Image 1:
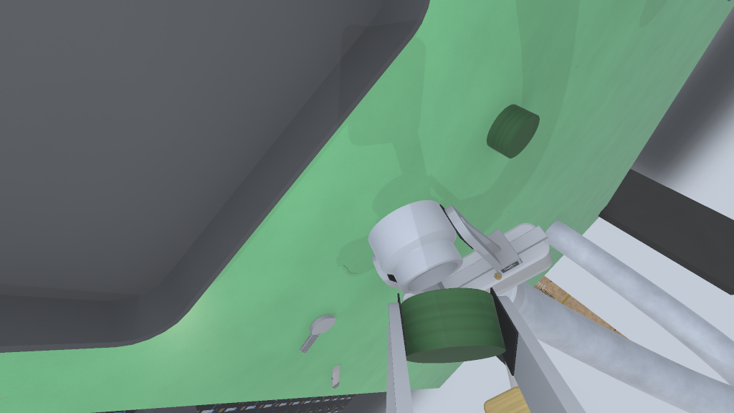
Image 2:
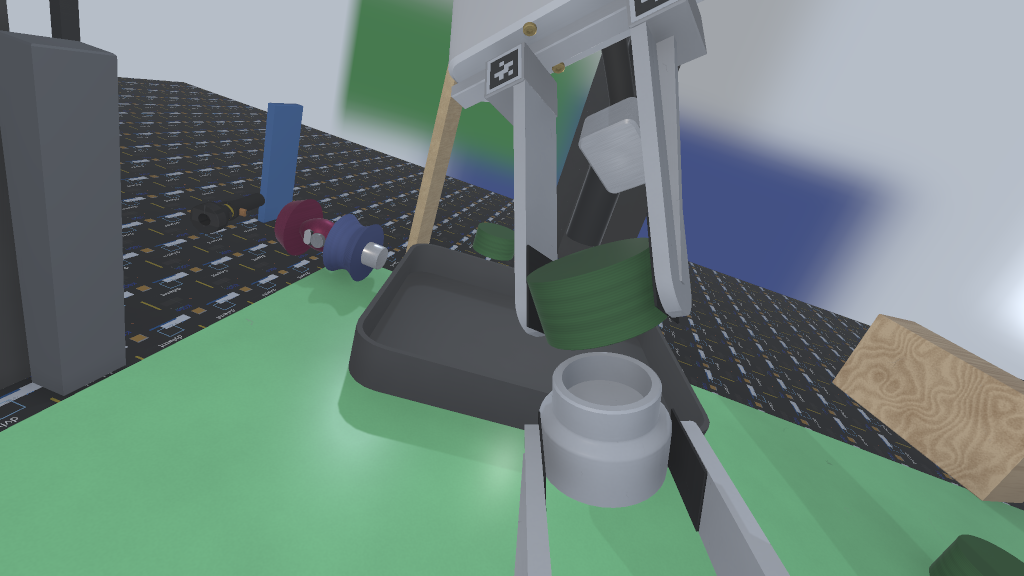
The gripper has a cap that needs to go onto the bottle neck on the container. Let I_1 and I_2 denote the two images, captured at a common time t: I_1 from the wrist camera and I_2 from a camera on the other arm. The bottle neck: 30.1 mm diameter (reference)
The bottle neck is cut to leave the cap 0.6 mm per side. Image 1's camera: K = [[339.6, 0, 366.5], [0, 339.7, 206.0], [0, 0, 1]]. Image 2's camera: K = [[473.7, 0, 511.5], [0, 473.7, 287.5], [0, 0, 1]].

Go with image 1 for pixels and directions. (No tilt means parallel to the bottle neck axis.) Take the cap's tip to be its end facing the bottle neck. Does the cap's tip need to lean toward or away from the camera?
It needs to lean toward the camera.

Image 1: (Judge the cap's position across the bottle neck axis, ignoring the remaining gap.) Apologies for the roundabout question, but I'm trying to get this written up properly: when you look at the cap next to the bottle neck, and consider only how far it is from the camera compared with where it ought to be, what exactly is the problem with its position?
It's too close to the camera

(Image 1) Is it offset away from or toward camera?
Toward

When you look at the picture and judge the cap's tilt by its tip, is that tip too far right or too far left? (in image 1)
The tip is too far right.

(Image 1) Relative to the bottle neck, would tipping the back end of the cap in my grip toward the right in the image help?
Yes

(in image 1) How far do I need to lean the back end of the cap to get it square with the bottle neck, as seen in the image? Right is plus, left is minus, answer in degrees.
19.0°
